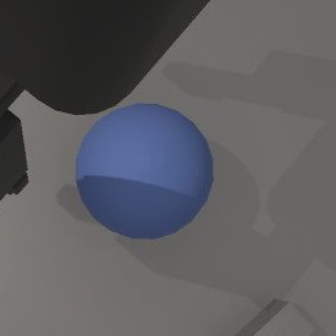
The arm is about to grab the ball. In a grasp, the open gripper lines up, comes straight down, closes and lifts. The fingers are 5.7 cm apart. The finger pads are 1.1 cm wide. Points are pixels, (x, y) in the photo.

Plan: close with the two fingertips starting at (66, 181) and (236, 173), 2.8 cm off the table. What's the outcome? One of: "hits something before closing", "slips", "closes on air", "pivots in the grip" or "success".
success
